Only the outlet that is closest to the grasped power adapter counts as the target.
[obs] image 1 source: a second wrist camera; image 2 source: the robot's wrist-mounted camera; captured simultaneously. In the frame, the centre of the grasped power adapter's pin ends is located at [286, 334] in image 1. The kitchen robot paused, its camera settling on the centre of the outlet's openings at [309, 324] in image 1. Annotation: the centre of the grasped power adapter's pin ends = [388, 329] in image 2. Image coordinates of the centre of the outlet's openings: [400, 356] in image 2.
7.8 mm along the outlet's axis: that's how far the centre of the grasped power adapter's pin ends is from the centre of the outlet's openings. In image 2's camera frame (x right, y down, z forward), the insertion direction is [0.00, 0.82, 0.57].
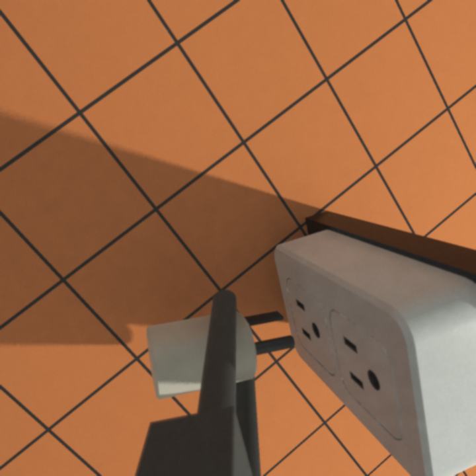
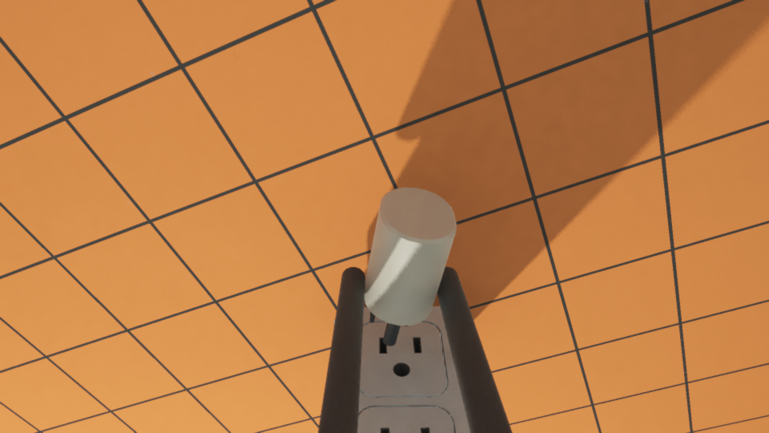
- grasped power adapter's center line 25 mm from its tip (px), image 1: [225, 347]
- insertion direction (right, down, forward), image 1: [0.93, -0.28, 0.22]
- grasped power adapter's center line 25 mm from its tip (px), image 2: [401, 278]
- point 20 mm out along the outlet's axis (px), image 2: [402, 317]
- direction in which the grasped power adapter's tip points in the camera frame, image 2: [-0.16, 0.81, 0.57]
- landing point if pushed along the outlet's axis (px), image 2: [388, 343]
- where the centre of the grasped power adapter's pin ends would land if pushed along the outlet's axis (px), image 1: [304, 328]
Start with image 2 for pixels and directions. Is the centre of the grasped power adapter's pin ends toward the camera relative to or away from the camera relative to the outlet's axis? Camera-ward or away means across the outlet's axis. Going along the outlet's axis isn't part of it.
away
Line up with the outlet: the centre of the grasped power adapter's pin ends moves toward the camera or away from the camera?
toward
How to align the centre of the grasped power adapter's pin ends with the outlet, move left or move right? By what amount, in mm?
right, 5 mm
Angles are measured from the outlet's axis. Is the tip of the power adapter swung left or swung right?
It's swung left.
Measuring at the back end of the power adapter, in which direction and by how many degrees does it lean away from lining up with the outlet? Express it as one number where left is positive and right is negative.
-9°
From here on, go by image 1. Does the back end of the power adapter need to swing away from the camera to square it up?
Yes
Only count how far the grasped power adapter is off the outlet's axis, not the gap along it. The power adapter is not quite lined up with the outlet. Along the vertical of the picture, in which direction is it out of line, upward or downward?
Downward
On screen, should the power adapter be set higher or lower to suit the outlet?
higher
